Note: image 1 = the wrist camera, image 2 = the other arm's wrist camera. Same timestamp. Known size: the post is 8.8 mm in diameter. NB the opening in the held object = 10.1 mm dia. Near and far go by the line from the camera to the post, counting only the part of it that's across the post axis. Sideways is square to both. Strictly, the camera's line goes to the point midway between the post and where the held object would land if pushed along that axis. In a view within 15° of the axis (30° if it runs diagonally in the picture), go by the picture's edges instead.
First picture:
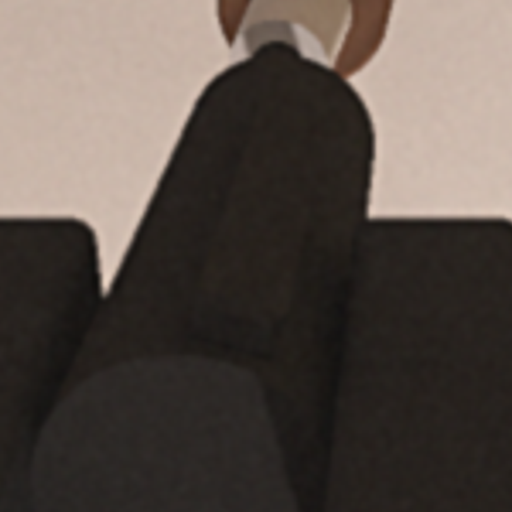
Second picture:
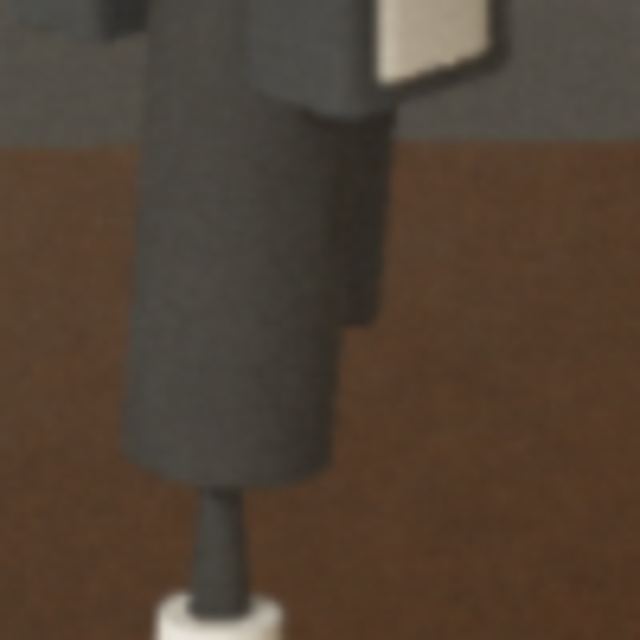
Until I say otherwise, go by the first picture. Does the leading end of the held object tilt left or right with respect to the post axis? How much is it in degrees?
1° left
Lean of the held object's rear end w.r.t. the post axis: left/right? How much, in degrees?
1° right
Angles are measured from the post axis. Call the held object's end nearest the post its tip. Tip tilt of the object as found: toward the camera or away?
As found, the tip is tilted 4° away from the camera.
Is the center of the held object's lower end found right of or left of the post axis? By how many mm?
2 mm right
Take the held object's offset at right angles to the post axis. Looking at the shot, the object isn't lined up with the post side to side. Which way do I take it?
Left
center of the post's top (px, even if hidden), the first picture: (259, 112)
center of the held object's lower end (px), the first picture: (281, 142)
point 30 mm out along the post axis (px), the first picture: (172, 323)
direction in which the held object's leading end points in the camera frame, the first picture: [0.00, -0.32, 0.95]
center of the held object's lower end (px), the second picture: (225, 455)
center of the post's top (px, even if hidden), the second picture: (220, 478)
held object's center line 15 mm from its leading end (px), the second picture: (243, 228)
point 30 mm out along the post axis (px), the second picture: (222, 22)
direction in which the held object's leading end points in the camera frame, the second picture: [-0.05, 0.95, 0.30]
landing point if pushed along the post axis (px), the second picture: (225, 490)
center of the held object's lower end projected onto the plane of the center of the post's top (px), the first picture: (286, 129)
